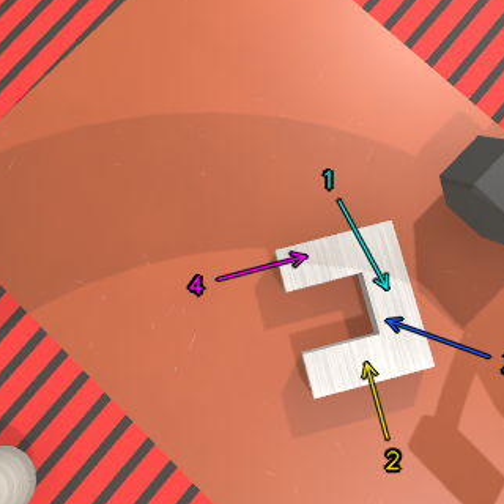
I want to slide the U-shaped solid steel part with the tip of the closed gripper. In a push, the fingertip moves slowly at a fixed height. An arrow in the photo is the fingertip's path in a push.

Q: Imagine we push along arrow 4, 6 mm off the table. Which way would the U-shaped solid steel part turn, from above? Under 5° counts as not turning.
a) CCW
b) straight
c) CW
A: c
